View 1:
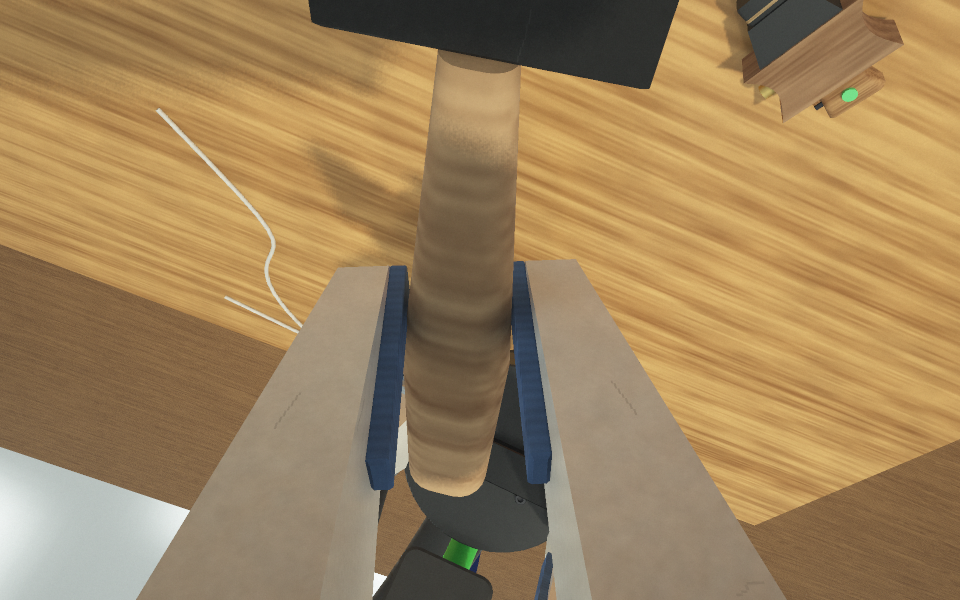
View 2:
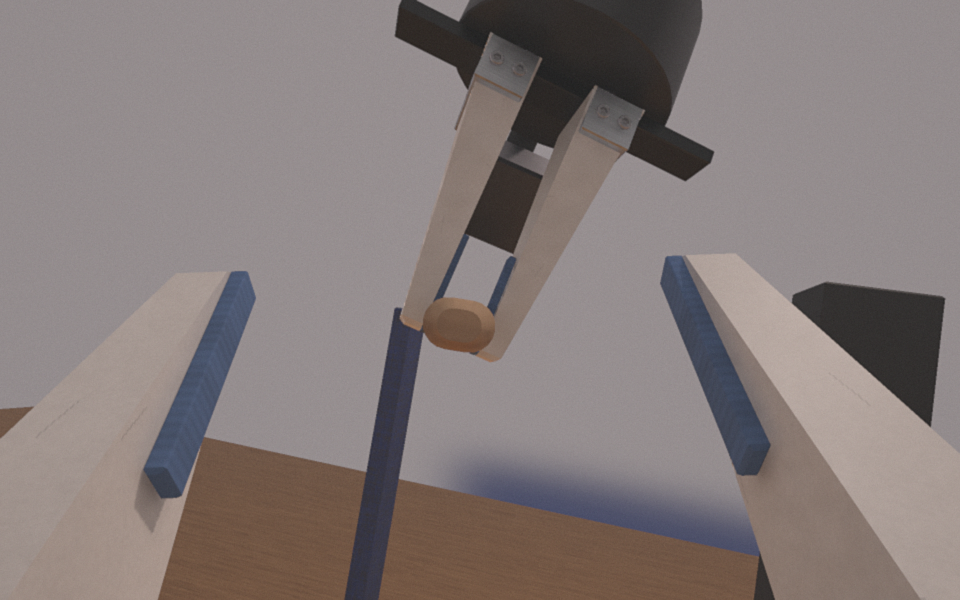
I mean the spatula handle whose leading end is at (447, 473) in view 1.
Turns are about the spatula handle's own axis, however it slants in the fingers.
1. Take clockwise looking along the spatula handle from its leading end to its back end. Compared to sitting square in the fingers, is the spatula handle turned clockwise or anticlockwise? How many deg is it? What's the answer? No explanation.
anticlockwise, 15°
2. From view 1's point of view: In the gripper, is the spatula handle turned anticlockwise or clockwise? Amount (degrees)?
clockwise, 15°
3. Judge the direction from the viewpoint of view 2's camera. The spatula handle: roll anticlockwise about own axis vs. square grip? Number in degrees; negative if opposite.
15
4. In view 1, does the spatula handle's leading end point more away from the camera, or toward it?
away
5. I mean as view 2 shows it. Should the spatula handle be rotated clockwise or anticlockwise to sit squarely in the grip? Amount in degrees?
clockwise, 15°
